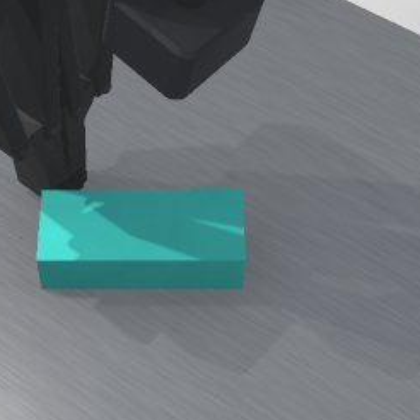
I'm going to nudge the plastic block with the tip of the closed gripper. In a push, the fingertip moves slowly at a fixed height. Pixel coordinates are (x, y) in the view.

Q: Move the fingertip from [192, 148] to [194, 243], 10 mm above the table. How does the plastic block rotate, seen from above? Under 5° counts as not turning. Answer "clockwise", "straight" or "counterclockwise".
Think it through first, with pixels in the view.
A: In the view, it goes mostly down.
The center of mass is at [141, 239].
The push's line passes right of the center of mass.
Pushing down, right of the center of mass, turns it clockwise.
Answer: clockwise
